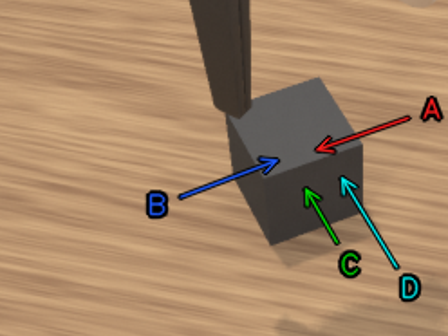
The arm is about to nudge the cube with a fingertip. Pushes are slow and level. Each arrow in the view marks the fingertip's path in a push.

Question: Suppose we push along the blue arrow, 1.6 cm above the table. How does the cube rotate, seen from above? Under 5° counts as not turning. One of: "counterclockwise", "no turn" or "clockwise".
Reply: clockwise
